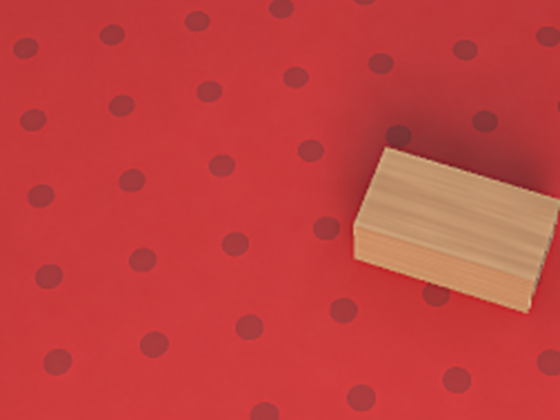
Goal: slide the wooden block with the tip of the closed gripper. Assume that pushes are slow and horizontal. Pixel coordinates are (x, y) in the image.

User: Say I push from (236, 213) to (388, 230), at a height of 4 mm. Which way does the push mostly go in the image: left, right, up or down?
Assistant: right

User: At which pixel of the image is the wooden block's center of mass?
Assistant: (456, 230)

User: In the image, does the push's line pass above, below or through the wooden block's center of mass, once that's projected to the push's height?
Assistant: Through it

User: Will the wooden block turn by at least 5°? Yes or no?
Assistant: No
